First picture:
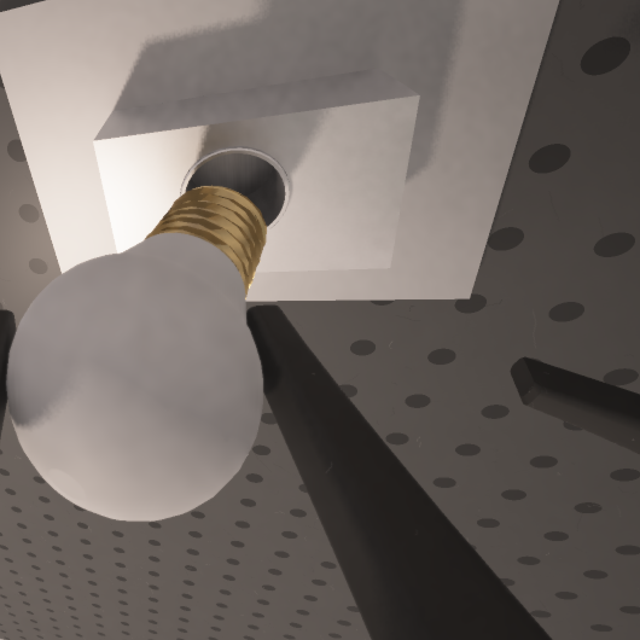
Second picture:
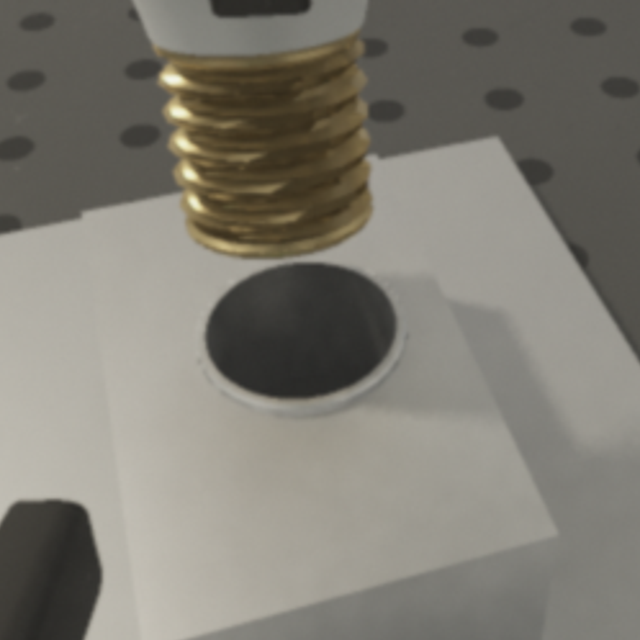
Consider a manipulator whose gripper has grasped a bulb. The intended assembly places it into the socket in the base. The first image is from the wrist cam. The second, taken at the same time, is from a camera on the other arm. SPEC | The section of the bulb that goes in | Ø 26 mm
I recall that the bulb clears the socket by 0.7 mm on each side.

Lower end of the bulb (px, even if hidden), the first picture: [215, 228]
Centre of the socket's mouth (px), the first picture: [233, 198]
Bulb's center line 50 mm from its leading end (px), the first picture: [138, 361]
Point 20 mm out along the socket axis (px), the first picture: [236, 235]
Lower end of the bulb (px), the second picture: [280, 220]
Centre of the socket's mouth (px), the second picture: [301, 326]
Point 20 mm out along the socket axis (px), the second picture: [287, 218]
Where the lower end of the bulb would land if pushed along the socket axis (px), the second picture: [291, 303]
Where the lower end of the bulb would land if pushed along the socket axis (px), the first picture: [215, 200]
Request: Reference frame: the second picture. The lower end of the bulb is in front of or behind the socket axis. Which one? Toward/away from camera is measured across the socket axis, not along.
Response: Behind
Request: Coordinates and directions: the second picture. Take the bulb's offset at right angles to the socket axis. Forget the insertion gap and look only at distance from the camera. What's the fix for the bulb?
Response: Move it toward the camera.
